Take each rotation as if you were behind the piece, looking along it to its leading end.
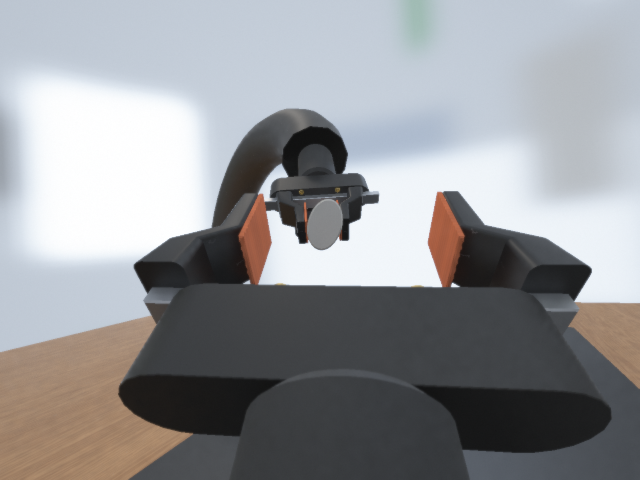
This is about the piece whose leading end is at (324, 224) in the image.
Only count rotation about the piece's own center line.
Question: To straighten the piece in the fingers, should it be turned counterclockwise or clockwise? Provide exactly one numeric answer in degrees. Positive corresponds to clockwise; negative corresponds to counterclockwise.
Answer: 18
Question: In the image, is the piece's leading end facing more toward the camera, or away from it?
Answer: Toward
